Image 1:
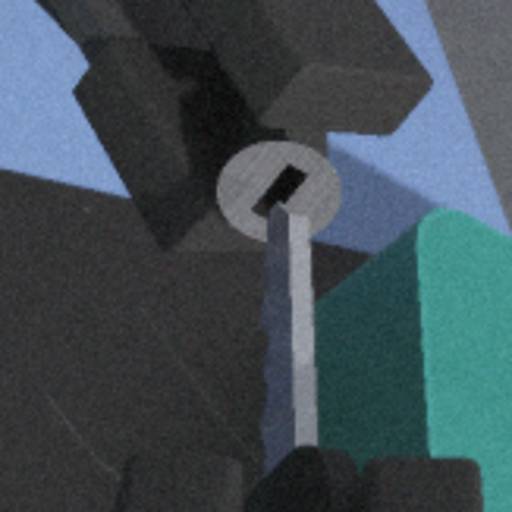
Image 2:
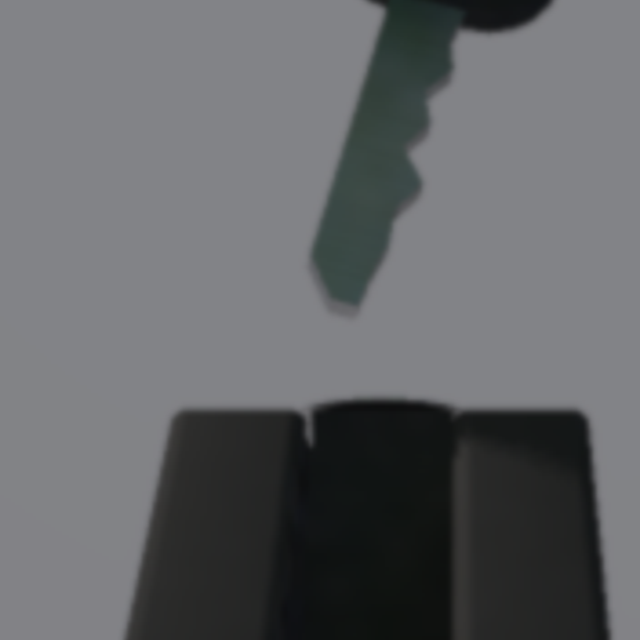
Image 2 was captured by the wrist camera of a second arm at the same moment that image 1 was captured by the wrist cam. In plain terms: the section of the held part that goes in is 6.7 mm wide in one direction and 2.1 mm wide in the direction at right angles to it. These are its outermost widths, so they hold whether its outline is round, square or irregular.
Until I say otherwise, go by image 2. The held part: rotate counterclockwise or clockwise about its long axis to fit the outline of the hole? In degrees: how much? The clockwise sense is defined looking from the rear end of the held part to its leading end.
7 degrees clockwise

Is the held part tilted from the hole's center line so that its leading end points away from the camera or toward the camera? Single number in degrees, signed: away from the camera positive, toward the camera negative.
-12

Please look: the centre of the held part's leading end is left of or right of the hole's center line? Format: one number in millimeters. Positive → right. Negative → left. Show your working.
Leading end at [342, 309], hole at [383, 419]
Gap along the axis ≈ 7.4 mm
Pushed straight in, it lands at [339, 415]
Its miss has a component of 43.8 px left
Scale that way ≈ 14.36 px/mm
Offset = 43.8 / 14.36 = 3.1 mm
=> -3.1

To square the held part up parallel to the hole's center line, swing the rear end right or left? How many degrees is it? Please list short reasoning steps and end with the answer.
Leading end at [342, 309]
20 mm back along its center line: [408, 84]
If it were straight, that would be at [350, 50]
The difference has a component of 58.3 px right
At about 12.87 px/mm, that's 58.3 / 12.87 = 4.5 mm
Its rear end leans asin(4.5 / 20) = 13° that way, so its leading end points left
=> 13 degrees left

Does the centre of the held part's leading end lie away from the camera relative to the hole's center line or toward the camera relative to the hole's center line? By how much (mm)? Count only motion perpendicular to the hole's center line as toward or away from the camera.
1.1 mm toward

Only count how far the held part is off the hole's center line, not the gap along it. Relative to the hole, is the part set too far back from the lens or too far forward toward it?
Too far forward toward the lens, 1.1 mm.

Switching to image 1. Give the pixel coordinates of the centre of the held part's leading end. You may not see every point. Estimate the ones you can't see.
[282, 210]

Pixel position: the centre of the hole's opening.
[279, 192]

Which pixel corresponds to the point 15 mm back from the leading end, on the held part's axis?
[285, 344]

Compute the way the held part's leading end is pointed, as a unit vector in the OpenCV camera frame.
[-0.08, -0.71, 0.70]

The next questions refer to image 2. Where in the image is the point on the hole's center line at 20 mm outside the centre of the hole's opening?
[388, 148]

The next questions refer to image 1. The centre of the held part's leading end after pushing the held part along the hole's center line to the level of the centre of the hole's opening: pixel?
[285, 167]

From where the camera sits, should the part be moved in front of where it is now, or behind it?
behind

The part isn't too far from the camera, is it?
No, it isn't.
